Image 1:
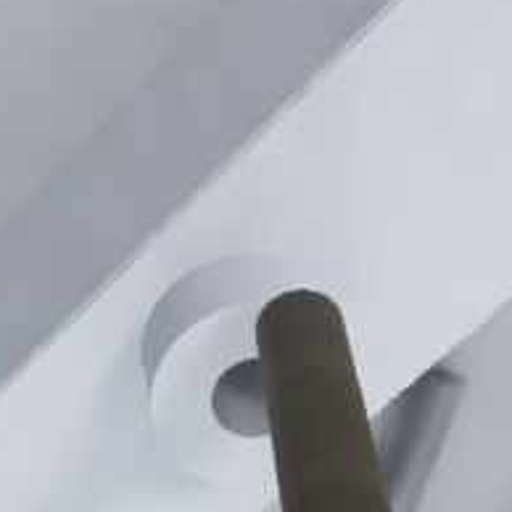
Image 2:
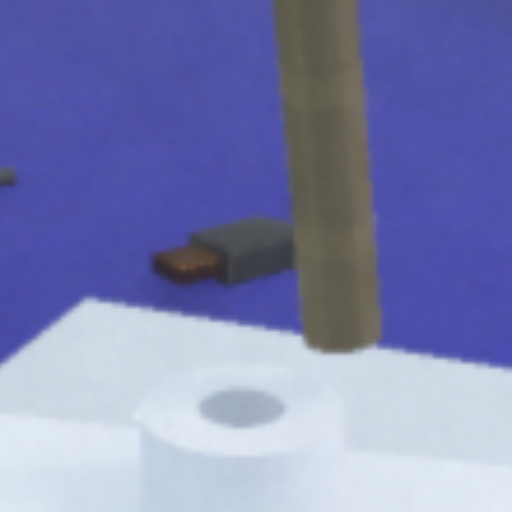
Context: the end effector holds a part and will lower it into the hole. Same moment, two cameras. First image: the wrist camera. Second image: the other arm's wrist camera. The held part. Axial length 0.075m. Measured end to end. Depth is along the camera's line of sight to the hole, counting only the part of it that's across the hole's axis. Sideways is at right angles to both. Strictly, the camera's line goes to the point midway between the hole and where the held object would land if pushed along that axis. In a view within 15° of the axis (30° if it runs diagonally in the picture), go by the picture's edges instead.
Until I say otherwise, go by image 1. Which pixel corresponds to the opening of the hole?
x=255, y=398

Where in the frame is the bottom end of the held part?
x=299, y=328

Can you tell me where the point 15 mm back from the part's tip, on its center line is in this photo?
x=315, y=409

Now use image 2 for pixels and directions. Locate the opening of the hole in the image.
x=241, y=407

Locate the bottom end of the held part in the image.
x=342, y=337

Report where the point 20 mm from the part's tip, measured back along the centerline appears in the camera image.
x=329, y=172

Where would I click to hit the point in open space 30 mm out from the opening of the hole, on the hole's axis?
x=243, y=157

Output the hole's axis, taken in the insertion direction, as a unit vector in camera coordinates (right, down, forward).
[-0.02, 0.93, 0.37]

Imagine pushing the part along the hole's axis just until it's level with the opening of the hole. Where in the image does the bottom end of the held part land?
x=341, y=393

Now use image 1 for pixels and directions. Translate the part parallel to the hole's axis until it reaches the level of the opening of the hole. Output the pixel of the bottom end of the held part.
x=288, y=299

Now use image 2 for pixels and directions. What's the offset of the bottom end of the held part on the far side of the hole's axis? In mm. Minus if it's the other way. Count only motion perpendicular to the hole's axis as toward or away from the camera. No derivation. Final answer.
4

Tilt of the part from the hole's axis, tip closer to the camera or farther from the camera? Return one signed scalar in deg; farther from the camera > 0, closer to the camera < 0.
-0.2

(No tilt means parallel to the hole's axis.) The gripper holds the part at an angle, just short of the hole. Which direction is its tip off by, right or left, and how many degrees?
Right, 6.0 degrees

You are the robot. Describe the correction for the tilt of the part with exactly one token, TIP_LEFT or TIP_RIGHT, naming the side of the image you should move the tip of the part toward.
TIP_LEFT

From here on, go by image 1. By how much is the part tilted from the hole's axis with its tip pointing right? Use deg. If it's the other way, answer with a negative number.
5.0
